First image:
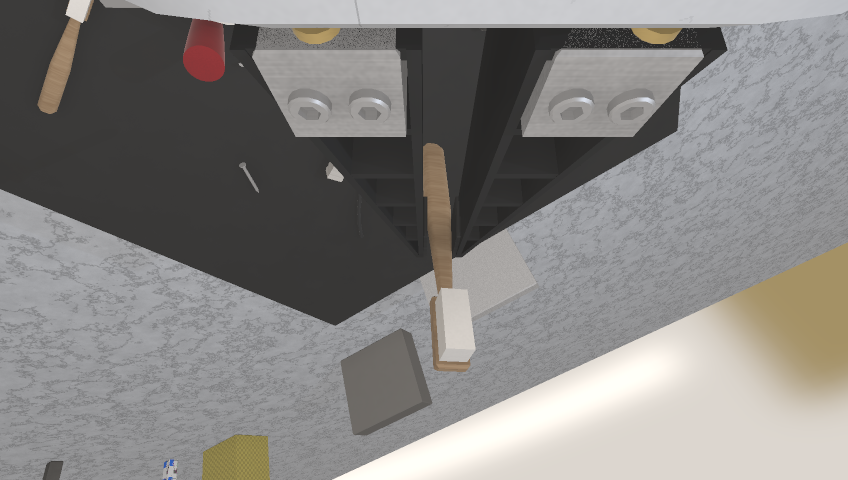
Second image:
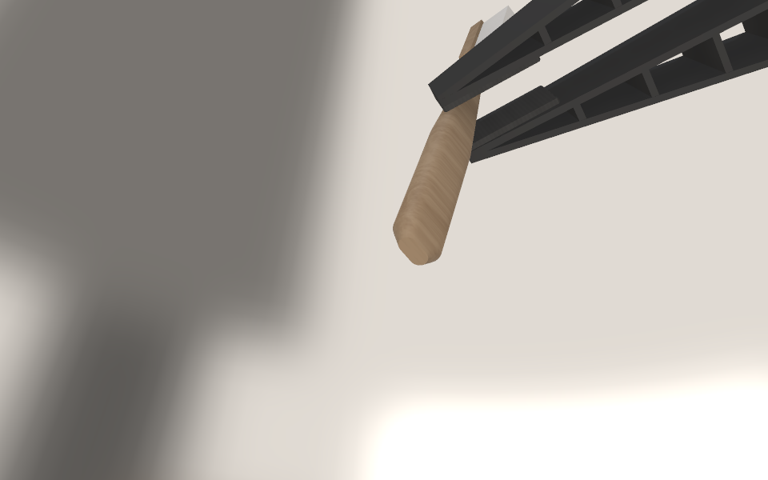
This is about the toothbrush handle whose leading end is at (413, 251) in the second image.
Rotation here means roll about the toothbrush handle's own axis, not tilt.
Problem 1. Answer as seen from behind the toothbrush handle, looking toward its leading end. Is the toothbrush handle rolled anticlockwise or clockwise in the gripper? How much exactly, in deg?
clockwise, 11°

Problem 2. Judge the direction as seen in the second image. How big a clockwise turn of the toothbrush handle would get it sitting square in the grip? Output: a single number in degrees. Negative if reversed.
11

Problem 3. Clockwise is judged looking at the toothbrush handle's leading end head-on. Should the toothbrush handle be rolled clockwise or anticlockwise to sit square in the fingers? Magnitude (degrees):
clockwise, 11°
